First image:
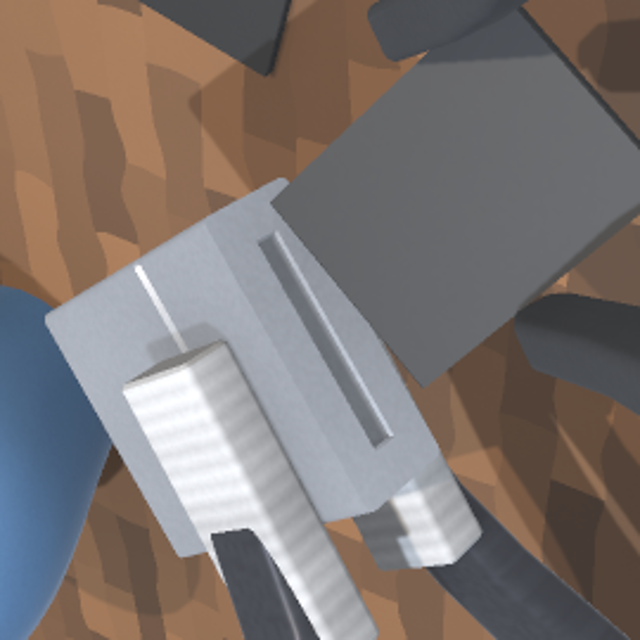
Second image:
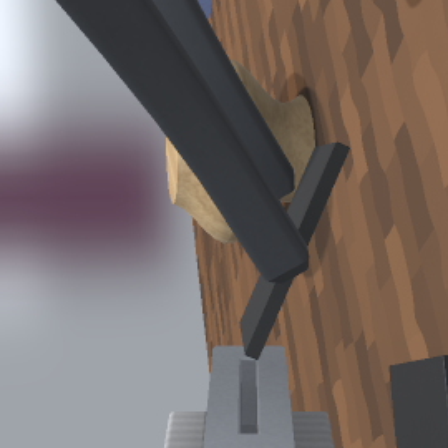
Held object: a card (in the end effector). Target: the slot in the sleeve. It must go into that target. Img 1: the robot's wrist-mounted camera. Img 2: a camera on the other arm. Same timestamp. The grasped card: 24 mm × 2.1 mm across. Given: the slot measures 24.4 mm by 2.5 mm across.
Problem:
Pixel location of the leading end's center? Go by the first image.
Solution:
(348,292)
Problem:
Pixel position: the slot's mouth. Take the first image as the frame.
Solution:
(325,339)
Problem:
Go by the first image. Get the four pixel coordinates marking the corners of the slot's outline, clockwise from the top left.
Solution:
(259,242), (276,233), (391,435), (376,447)
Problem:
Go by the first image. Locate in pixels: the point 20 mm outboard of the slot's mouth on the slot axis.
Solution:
(451,287)
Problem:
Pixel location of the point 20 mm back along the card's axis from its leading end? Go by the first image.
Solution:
(492,167)
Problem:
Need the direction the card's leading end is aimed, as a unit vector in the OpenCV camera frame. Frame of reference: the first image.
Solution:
[-0.68, 0.63, 0.39]
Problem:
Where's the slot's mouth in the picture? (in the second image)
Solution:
(248,392)
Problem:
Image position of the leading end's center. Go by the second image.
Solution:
(247,340)
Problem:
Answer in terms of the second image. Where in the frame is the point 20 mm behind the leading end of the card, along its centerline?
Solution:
(298,221)
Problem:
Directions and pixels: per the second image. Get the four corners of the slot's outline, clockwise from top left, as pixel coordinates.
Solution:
(241,358), (256,358), (257,432), (239,432)
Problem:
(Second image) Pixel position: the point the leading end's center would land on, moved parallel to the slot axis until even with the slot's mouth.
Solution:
(247,381)
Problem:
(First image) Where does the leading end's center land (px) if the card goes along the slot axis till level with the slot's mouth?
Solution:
(307,311)
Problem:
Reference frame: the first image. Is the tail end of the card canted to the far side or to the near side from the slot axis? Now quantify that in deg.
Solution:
22° to the far side
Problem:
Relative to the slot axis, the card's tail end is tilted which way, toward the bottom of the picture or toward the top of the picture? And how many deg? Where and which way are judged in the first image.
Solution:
15° up
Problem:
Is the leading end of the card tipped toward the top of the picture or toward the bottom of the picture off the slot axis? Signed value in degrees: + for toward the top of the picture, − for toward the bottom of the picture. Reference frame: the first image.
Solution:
-15
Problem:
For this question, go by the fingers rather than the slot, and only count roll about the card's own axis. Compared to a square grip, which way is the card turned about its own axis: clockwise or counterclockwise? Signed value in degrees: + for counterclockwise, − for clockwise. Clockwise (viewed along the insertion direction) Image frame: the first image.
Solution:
-6
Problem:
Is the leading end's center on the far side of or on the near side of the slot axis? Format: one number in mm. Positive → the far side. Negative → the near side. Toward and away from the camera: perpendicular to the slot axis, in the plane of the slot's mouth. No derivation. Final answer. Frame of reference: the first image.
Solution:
-1
